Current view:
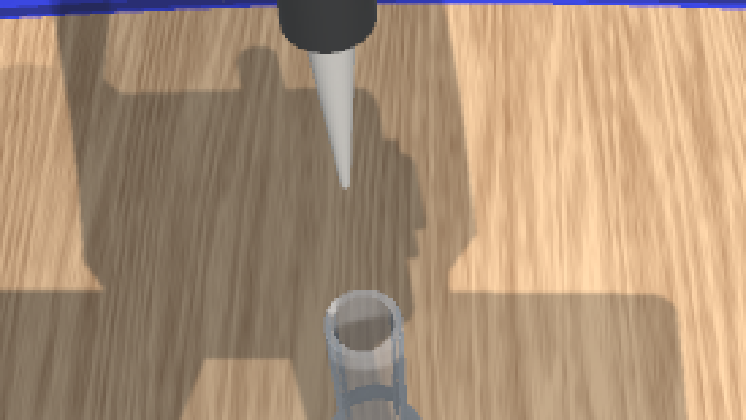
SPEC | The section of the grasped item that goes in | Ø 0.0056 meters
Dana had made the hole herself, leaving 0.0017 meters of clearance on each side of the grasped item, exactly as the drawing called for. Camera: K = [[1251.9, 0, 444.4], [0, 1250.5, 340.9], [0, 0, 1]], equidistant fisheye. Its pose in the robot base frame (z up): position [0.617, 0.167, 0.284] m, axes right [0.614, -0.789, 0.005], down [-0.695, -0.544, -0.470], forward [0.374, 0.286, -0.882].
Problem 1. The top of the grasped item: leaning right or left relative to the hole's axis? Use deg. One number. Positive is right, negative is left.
0

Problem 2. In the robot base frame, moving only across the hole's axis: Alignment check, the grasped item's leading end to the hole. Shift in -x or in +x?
+x

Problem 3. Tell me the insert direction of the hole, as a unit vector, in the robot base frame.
[0.00, 0.00, -1.00]

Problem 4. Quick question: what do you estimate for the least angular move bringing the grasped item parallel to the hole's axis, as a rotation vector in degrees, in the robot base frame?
[0, 0, 0]

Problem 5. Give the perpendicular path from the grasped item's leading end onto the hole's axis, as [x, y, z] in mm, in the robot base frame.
[1.4, 0.9, 0.0]

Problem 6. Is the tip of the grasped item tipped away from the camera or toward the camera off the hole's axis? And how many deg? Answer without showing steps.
0°

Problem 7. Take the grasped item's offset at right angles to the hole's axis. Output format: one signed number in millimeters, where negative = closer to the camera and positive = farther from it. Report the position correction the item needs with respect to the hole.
1.6

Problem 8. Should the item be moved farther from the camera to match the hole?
Yes

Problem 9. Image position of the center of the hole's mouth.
(363, 323)

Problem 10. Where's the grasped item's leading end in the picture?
(345, 184)

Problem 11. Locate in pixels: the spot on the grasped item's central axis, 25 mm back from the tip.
(330, 44)

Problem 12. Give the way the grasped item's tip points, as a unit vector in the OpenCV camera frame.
[-0.01, 0.47, 0.88]

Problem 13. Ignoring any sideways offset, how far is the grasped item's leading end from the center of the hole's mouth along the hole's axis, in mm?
37.3 mm

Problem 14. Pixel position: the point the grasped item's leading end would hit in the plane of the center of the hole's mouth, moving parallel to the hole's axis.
(361, 333)

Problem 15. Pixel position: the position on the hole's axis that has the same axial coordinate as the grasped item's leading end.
(347, 172)

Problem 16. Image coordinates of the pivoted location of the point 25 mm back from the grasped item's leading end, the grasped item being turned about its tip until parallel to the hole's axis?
(330, 44)
